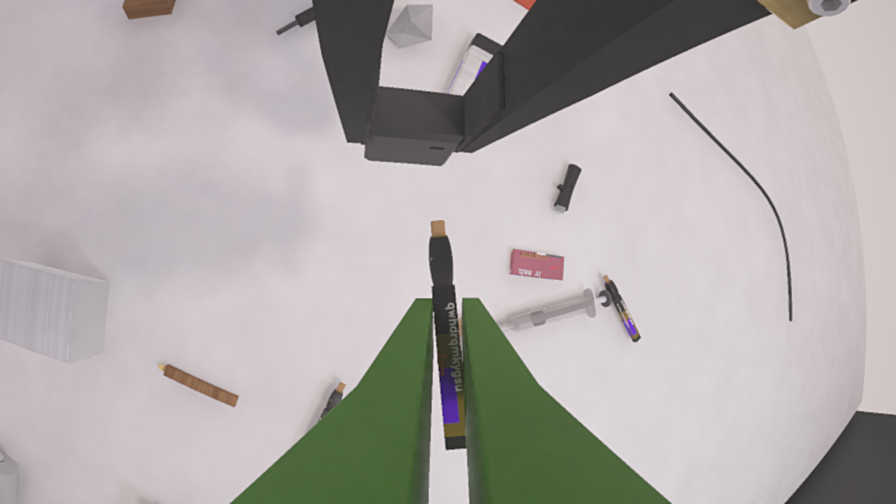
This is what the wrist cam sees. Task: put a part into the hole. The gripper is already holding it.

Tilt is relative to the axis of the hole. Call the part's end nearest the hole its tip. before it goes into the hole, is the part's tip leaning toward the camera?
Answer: no
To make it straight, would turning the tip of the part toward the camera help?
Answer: Yes
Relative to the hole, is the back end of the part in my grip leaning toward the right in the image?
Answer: Yes
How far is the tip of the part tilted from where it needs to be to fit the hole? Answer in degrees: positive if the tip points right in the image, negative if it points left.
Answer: -5°
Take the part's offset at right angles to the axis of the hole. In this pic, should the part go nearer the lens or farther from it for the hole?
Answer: Farther
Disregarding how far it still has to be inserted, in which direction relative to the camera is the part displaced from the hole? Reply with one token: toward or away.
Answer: toward
